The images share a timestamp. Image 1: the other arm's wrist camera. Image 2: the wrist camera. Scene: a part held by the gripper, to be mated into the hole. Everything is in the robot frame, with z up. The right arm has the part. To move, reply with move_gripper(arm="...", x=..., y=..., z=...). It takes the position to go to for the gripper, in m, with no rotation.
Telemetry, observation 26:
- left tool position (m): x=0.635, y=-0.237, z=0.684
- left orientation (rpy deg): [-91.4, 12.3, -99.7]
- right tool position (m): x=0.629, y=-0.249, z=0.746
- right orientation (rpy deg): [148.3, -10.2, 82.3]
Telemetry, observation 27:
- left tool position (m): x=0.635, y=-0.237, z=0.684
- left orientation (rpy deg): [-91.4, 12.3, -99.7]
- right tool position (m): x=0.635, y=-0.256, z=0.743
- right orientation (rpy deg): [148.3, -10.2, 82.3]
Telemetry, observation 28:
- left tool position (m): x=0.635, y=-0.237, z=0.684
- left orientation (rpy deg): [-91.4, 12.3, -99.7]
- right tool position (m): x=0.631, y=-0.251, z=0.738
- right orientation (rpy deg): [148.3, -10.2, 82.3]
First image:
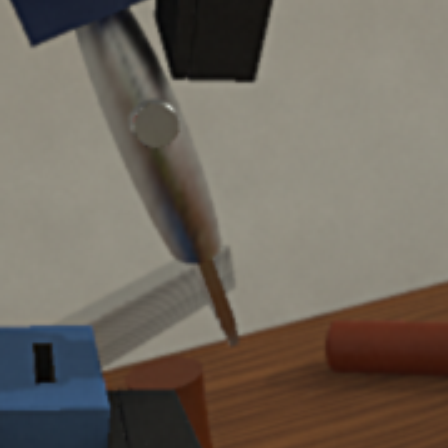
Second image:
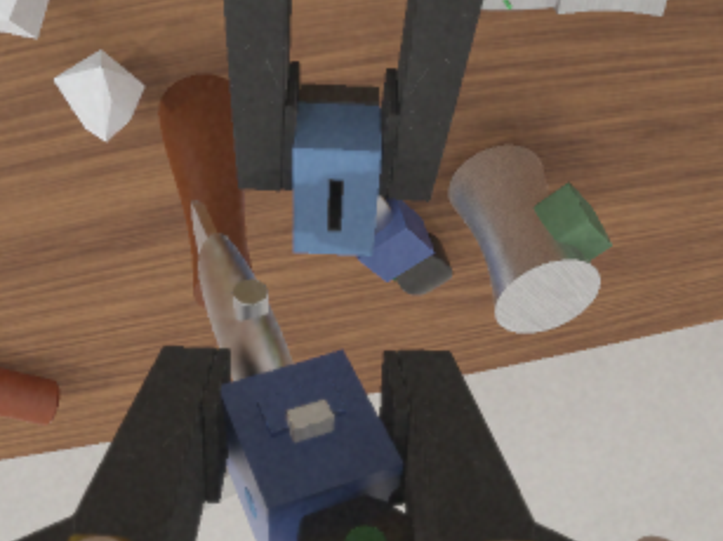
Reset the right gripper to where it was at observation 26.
move_gripper(arm="right", x=0.629, y=-0.249, z=0.746)
